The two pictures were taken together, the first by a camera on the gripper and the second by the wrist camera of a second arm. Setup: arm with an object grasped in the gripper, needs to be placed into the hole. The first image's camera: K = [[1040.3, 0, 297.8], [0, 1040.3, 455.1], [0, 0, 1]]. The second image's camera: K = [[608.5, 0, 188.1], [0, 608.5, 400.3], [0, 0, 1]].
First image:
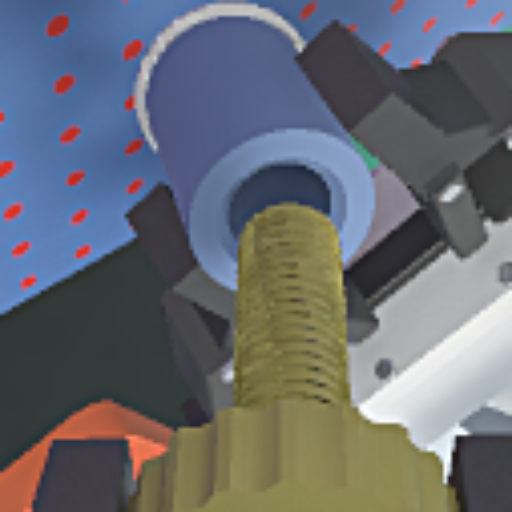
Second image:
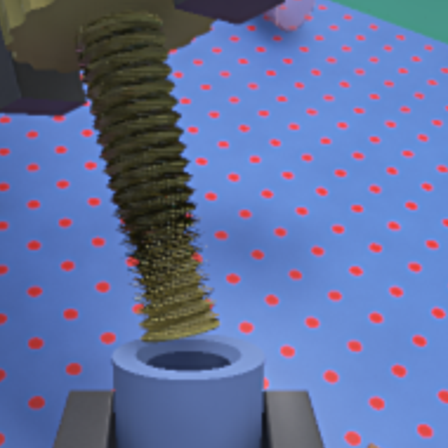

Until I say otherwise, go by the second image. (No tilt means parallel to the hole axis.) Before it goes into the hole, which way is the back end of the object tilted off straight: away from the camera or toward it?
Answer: The back end is tilted 9.2° away from the camera.

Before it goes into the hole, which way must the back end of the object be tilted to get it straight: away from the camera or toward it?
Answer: The back end must be tilted 9.2° toward the camera.

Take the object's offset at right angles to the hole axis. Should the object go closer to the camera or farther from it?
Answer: Farther

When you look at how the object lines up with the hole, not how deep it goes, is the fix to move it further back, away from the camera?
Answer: Yes

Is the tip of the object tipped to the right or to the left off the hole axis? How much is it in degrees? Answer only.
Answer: Right, 11.6°

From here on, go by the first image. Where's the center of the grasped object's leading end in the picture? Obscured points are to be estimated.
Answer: (289, 245)

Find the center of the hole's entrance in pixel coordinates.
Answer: (283, 217)

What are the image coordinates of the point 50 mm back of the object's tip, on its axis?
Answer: (292, 494)

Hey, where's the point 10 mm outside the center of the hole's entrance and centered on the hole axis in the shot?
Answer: (300, 255)

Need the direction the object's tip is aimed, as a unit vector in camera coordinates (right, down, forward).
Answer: [-0.01, -0.74, 0.68]

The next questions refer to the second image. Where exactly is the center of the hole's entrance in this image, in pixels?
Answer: (188, 353)

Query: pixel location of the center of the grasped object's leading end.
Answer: (181, 334)

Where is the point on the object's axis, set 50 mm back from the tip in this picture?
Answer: (122, 50)

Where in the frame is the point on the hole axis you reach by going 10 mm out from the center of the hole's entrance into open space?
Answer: (188, 303)

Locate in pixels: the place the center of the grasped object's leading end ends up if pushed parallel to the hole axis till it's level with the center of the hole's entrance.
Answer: (181, 356)

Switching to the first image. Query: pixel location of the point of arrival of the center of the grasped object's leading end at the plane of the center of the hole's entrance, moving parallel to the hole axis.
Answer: (282, 228)
